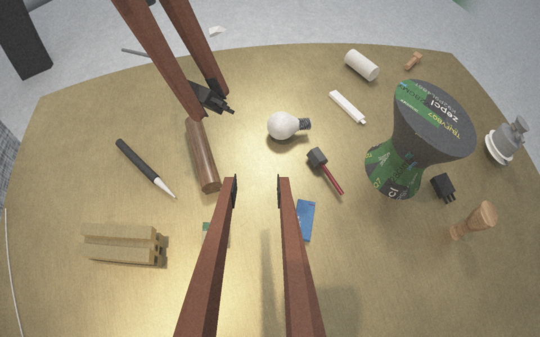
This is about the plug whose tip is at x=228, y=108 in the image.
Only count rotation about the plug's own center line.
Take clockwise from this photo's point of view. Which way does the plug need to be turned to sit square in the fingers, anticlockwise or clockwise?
clockwise

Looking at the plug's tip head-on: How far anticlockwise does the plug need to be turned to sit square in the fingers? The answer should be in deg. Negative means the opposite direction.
-30

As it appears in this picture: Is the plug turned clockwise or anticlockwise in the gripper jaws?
anticlockwise
